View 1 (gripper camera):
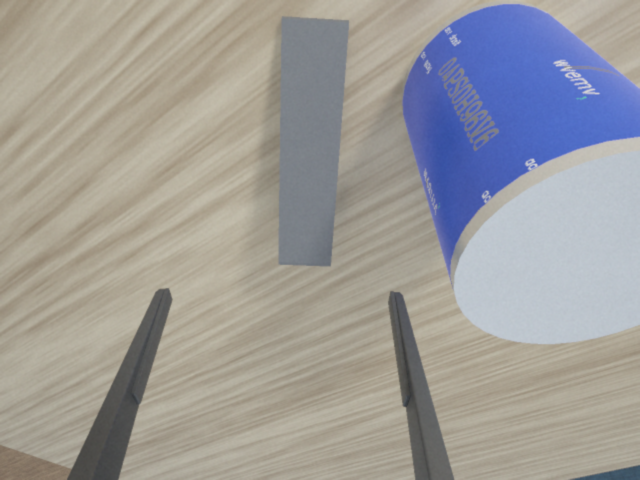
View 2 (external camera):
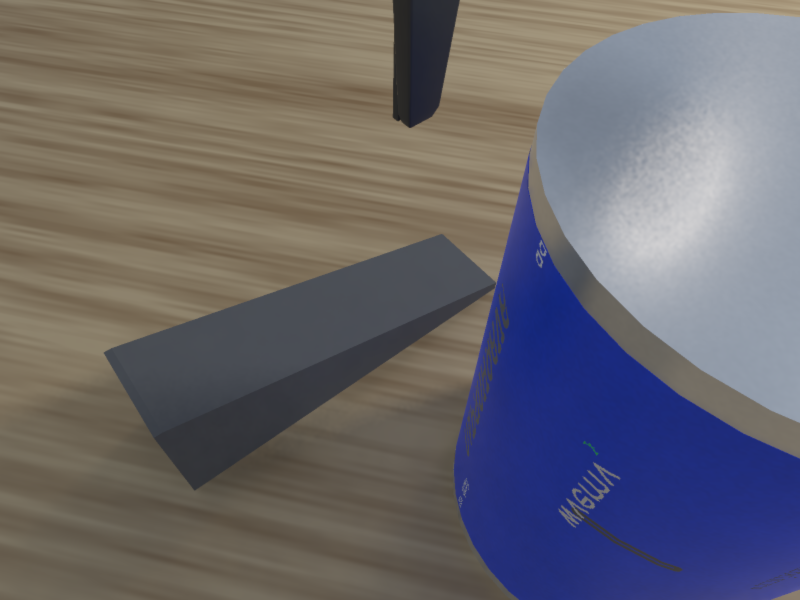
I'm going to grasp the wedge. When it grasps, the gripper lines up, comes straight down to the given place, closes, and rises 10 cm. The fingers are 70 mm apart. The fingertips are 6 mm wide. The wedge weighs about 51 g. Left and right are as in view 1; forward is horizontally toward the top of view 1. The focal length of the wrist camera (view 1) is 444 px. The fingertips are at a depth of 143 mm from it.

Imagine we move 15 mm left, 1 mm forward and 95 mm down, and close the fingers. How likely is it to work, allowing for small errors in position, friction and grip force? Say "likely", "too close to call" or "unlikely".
too close to call

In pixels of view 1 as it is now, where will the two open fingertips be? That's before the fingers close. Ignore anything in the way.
(187, 137) and (335, 140)
